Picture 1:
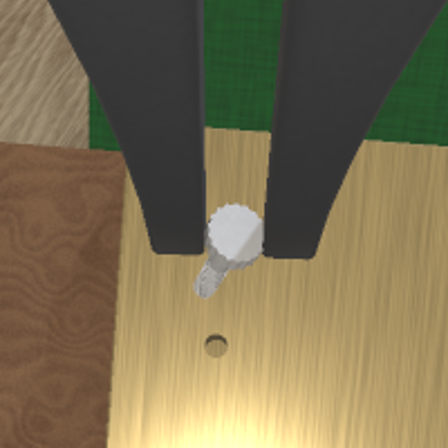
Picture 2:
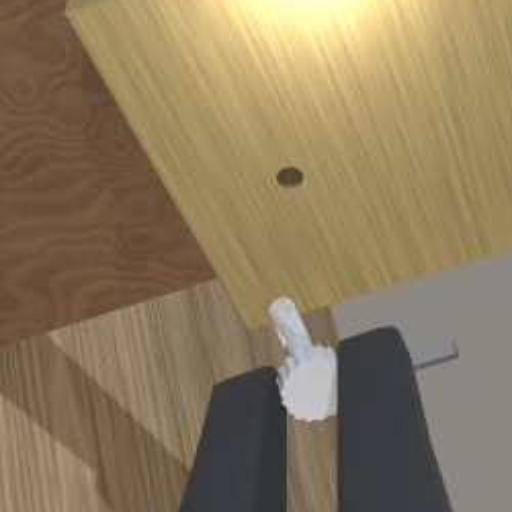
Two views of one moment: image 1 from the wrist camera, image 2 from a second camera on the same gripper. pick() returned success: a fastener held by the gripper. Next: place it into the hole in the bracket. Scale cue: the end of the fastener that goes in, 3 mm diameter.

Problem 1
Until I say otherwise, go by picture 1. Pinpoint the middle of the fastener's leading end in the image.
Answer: [204, 287]
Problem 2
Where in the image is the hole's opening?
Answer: [216, 346]
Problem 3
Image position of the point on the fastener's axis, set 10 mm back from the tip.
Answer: [224, 255]
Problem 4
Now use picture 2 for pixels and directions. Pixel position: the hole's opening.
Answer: [289, 177]
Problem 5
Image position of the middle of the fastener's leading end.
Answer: [281, 308]
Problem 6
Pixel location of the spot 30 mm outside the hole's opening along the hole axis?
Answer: [305, 342]
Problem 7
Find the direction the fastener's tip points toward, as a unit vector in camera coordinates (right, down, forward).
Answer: [-0.24, -0.32, 0.92]
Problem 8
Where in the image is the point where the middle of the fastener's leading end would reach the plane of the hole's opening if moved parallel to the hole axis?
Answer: [271, 167]
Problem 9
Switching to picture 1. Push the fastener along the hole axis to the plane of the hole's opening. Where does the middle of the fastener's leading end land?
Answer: [207, 328]
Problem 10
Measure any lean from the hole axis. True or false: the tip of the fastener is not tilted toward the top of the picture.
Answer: True
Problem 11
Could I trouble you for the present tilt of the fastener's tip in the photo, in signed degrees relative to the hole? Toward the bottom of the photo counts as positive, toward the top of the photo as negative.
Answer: +9.9°
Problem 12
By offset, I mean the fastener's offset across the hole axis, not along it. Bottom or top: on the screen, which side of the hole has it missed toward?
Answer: top
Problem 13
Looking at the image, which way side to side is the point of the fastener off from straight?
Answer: Left
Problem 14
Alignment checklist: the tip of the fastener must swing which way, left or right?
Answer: right
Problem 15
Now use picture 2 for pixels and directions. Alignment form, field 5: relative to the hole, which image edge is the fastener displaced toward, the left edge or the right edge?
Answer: Left edge
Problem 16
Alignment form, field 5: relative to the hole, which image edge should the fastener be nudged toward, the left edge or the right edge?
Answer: Right edge
